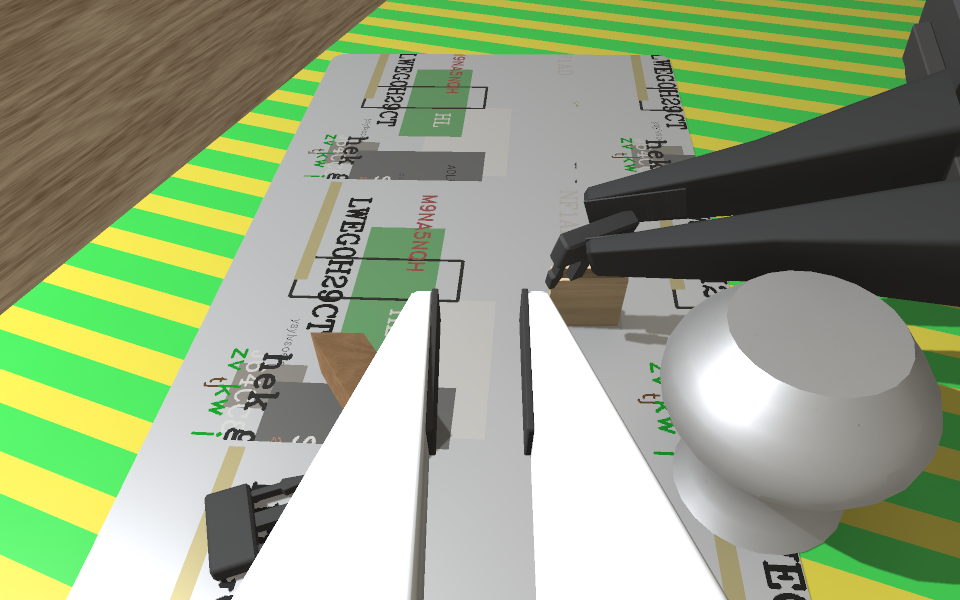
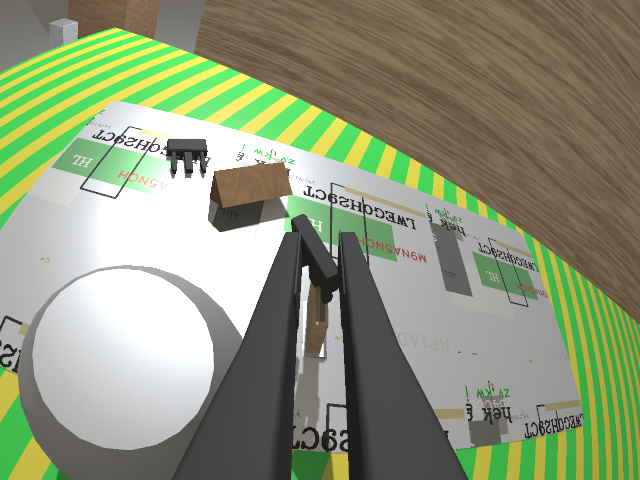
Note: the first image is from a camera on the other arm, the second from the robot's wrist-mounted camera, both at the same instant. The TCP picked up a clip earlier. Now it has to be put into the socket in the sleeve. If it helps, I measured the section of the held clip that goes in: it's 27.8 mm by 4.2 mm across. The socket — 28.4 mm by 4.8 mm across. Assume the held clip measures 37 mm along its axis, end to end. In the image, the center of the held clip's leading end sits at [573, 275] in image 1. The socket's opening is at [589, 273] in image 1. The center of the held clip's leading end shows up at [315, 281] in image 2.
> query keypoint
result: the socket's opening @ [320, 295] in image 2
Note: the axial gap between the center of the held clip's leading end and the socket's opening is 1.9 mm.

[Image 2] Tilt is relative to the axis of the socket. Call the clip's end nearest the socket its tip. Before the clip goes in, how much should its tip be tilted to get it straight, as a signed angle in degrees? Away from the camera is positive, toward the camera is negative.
-12°

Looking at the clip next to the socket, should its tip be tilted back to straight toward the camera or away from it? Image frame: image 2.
Its tip should be tilted back toward the camera.
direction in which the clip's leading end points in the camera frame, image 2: [0.00, 0.50, 0.87]
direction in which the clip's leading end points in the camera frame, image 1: [-0.15, 0.43, 0.89]
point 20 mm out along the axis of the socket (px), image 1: [594, 243]

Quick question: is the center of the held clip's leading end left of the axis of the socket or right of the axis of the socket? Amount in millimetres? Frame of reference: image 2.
3.5 mm left

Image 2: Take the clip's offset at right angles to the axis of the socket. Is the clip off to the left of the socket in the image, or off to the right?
It's off to the left.
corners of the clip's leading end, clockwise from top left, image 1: [544, 281], [597, 261], [602, 269], [549, 289]

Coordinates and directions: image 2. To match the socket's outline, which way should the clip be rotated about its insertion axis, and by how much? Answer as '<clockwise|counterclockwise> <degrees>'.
clockwise 28

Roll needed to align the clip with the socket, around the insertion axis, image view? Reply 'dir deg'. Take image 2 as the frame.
cw 28
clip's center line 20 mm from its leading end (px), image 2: [315, 263]

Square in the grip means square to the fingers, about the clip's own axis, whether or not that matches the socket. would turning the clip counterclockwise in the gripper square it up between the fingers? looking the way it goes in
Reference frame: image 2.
no

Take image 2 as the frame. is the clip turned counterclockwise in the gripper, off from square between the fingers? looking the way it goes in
yes
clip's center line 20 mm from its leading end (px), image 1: [587, 251]

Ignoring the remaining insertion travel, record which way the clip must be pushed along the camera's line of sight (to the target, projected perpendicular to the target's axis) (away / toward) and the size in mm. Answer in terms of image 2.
Toward, 6.2 mm
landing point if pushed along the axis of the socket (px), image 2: [315, 283]
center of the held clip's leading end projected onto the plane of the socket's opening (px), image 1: [573, 278]
